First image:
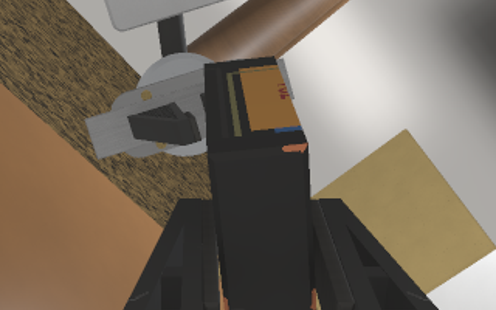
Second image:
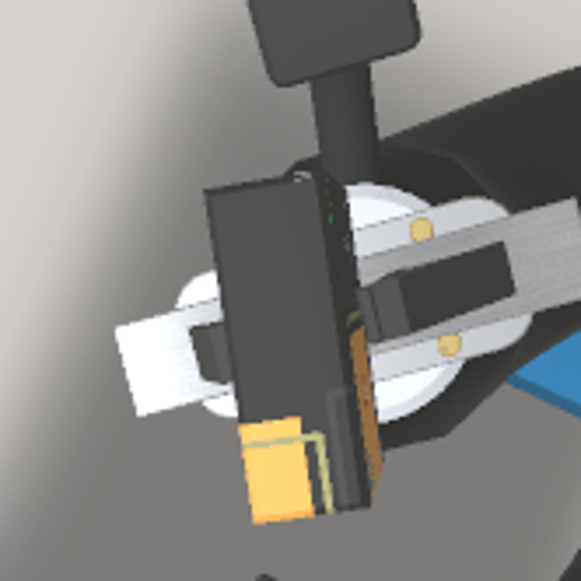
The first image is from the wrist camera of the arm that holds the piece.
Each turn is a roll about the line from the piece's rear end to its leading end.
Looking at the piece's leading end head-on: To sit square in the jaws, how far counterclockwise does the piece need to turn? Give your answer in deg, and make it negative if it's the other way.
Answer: 6.4

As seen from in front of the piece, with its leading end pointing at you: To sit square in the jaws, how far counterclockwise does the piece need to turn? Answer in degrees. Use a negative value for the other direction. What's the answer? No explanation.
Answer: 6.4

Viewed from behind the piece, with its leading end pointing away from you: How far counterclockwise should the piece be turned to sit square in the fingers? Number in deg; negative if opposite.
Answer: -6.4

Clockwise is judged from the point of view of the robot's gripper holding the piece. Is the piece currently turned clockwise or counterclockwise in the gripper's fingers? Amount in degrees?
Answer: 6.4 deg counterclockwise
